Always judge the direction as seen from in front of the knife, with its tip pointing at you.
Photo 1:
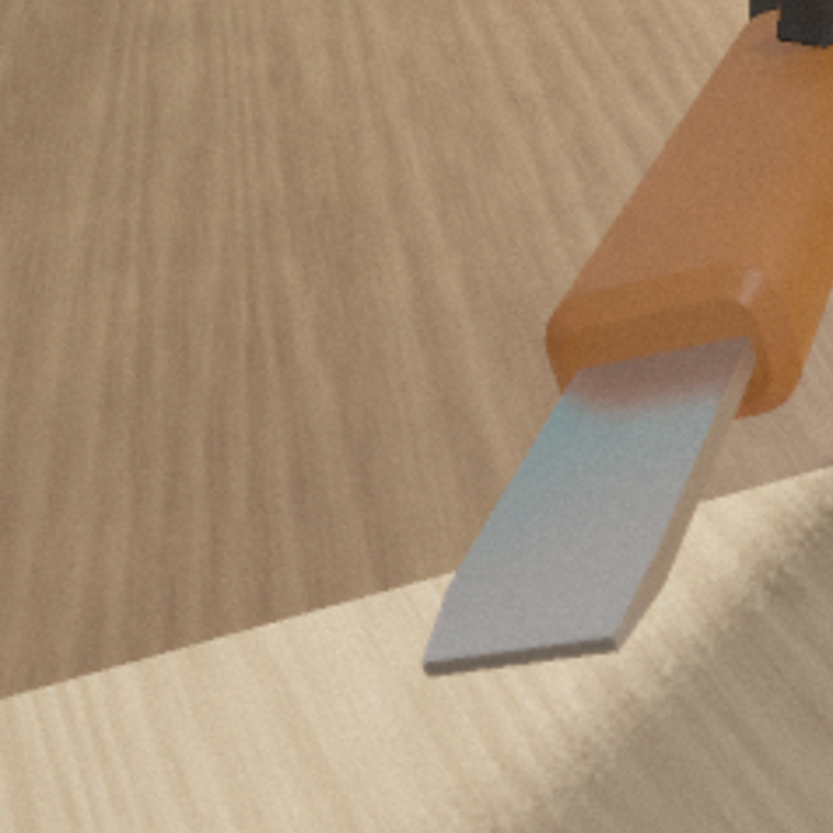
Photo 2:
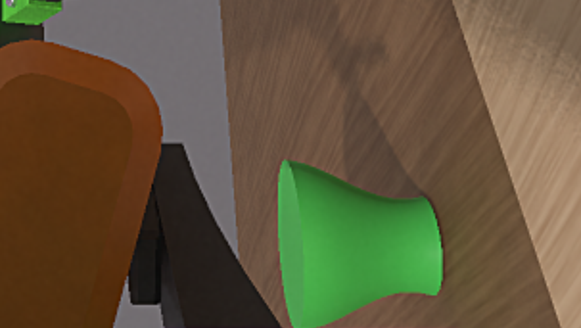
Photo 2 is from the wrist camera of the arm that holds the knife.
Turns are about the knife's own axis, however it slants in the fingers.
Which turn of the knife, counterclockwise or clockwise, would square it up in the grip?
clockwise
